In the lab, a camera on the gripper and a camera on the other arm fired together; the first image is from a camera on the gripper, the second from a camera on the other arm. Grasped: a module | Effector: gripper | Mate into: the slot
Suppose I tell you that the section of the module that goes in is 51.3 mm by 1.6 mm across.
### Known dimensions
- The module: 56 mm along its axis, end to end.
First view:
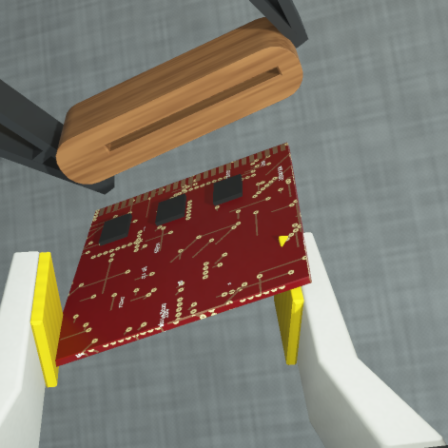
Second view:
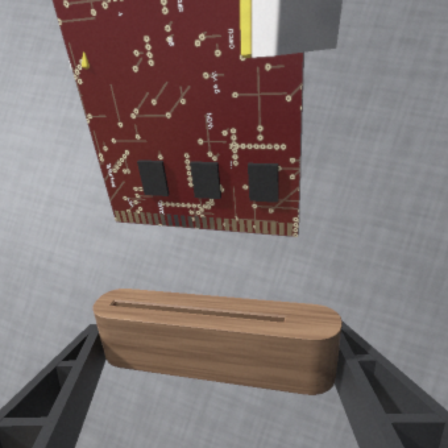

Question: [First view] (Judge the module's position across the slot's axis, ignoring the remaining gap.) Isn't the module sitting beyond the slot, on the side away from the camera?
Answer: Yes
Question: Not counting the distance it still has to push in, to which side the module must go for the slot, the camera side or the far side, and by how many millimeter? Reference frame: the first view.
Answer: To the camera side, 5.6 mm.
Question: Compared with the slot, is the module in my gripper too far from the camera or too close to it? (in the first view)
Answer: It's too far from the camera.
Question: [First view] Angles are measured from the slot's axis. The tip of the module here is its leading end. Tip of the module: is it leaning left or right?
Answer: Right.
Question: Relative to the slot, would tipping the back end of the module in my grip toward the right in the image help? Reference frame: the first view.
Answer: Yes
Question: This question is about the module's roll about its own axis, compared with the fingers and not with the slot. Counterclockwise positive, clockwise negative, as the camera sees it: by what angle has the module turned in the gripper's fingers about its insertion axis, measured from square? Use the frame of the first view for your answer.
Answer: 21°
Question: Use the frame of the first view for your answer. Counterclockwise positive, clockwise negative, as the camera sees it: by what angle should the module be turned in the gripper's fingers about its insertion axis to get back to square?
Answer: -21°
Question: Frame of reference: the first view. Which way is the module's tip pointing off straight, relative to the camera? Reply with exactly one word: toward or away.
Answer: away
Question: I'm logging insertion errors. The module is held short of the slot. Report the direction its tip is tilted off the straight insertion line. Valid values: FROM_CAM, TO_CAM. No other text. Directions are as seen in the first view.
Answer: FROM_CAM
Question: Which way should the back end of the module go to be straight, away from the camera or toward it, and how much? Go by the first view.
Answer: Away from the camera, 7 degrees.
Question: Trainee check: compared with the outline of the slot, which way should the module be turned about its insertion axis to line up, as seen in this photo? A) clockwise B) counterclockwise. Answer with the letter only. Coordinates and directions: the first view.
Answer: B
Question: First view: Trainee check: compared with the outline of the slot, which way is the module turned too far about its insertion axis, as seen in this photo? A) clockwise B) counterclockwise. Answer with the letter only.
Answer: A
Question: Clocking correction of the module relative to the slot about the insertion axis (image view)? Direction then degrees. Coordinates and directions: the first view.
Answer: CCW 4 deg
